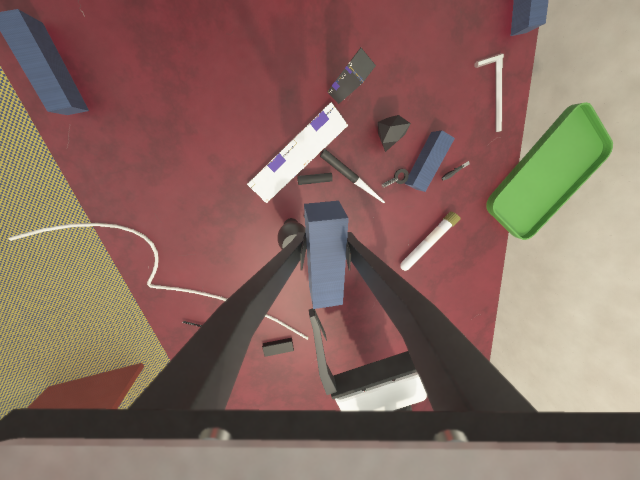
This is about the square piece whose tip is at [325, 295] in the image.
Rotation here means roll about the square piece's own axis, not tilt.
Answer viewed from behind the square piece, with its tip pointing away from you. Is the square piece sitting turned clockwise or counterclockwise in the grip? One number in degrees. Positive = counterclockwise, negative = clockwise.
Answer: 10

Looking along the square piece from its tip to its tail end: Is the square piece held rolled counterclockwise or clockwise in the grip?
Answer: Clockwise

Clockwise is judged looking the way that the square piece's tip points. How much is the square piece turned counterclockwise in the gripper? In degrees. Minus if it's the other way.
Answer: 10

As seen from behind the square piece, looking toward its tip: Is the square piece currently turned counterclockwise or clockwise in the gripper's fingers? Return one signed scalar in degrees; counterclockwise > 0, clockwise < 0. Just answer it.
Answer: 10
